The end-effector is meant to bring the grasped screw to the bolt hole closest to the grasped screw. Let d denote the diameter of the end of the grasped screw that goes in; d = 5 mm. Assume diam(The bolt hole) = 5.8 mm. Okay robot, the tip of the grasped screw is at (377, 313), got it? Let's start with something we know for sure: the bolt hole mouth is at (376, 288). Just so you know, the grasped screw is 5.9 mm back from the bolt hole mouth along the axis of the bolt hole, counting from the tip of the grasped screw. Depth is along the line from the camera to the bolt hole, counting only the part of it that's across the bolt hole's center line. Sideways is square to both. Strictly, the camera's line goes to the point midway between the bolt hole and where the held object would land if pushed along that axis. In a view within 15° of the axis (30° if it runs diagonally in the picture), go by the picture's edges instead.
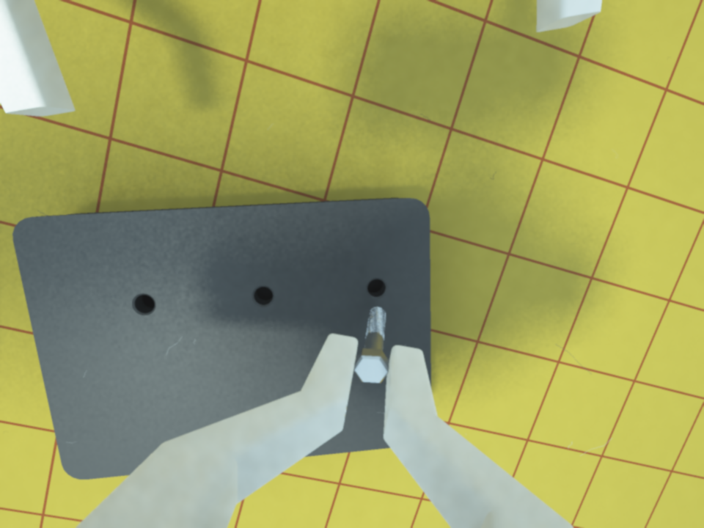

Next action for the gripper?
Swing the grasped screw's rear end 17° to the right and 5° toward the viewer, pivoting on its tip. Shift the grasped screw 3.8 mm to the right and 5.1 mm toward the viewer. Then guide it straight in.

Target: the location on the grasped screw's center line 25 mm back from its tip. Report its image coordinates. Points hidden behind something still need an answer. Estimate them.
(371, 366)

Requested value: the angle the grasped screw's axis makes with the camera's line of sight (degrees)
31°

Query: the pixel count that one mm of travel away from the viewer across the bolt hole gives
3.0

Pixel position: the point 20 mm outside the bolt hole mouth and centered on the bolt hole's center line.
(389, 306)

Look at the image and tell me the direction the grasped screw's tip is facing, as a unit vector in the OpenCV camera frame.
[0.13, -0.40, 0.91]

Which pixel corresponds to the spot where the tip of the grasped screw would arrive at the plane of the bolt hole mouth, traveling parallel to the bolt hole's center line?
(374, 307)

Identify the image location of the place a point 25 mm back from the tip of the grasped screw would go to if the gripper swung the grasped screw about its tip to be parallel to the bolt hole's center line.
(394, 345)
